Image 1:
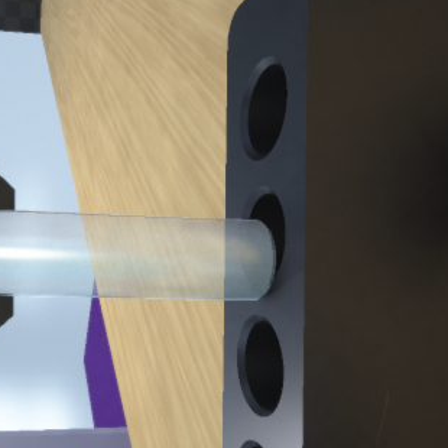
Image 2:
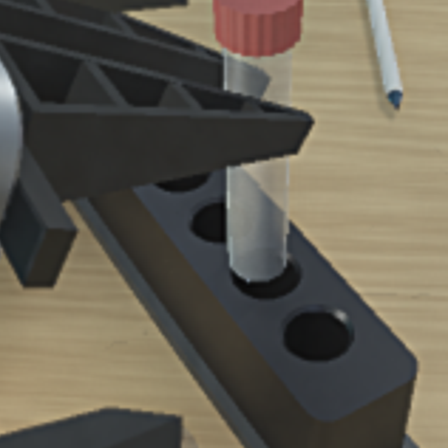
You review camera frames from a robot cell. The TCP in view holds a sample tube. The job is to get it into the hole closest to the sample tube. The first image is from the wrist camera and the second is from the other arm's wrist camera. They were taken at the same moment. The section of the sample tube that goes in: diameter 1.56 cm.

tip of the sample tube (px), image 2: (257, 262)
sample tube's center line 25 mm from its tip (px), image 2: (257, 196)
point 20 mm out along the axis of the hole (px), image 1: (159, 235)
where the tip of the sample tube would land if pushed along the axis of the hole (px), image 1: (259, 260)

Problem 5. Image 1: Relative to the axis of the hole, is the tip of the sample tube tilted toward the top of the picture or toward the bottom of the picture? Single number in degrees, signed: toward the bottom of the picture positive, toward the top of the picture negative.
0.8
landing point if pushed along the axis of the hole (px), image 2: (257, 262)
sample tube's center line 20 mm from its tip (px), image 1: (158, 257)
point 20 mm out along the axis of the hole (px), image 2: (266, 221)
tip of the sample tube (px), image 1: (258, 260)
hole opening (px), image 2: (266, 273)
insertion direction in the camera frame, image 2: [-0.02, 0.71, 0.71]
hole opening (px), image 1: (259, 237)

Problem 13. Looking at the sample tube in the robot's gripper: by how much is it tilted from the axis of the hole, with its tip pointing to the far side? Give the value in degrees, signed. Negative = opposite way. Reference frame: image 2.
0.6

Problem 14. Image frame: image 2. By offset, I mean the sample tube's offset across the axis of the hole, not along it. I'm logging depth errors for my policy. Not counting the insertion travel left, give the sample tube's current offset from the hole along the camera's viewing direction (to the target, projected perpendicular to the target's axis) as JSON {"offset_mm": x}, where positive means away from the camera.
{"offset_mm": 3.9}

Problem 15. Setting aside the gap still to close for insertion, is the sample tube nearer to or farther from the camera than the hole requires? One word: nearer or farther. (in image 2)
farther
